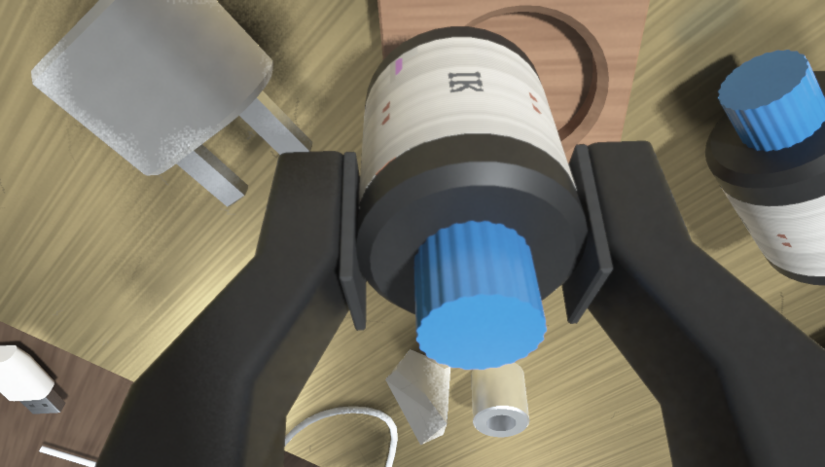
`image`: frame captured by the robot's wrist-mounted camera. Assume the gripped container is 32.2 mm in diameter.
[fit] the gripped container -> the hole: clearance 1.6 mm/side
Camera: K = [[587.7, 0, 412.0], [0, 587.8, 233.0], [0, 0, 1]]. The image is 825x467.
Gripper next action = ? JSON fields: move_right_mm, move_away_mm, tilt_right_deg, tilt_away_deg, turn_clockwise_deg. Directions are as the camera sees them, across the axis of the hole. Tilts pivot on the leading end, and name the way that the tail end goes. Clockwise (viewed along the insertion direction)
{"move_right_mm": 12.7, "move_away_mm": 11.1, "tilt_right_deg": -3, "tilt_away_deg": -5, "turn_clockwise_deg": 0}
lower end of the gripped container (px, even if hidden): (452, 103)
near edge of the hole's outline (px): (510, 16)
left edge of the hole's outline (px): (436, 106)
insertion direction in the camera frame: [0.04, -0.66, 0.75]
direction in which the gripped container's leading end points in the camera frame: [-0.02, -0.71, 0.70]
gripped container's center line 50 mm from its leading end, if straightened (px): (457, 307)
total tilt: 5°
